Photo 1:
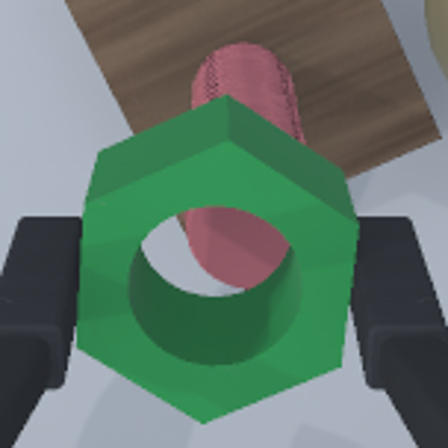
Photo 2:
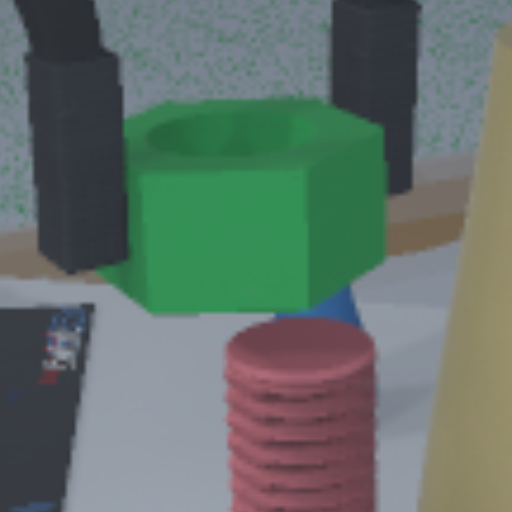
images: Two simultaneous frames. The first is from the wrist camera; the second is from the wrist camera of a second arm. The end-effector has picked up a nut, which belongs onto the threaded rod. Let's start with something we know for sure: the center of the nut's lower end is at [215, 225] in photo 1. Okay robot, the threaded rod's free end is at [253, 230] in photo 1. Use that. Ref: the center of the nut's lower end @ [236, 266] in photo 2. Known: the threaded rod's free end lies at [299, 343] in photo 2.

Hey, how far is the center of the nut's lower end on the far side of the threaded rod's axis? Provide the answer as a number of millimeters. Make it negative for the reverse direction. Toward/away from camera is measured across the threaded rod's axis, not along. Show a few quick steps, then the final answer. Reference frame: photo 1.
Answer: Photo 1: leading end at [215, 225], threaded rod at [253, 230]
Photo 2: leading end at [236, 266], threaded rod at [299, 343]
Let g be the gap along the axis, d the offset away from photo 1's camera, and s the offset to the right in photo 1
s ≈ -5.2 mm
In photo 1 it looks -1.0 mm out along the axis: 0.43 g + 0.9 d + 0.03 s = -1.0
In photo 2 it looks 9.9 mm out along the axis: 0.92 g - 0.31 d + 0.22 s = 9.9
Solving: g = 10.1 mm, d = -5.7 mm
Answer: -5.7
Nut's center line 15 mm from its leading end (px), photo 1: [215, 279]
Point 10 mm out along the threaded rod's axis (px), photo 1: [255, 262]
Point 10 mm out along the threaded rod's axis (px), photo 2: [297, 269]
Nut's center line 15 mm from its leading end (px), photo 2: [231, 149]
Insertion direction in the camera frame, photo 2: [0.05, 0.89, 0.45]
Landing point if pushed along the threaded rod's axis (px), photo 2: [240, 341]
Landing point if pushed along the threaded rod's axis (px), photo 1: [215, 194]
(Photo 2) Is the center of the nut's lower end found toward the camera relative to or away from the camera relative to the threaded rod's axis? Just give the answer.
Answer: Away
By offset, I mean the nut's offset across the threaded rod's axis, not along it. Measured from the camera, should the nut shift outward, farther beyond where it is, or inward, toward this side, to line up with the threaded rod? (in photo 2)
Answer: Inward
